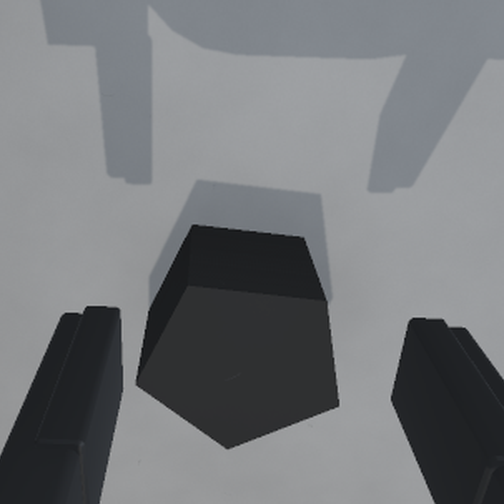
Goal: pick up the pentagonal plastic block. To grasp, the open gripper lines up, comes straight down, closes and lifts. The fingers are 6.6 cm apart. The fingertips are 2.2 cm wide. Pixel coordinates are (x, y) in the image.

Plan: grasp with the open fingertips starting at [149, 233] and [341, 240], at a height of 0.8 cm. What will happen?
It's held firmly, and lifts cleanly.
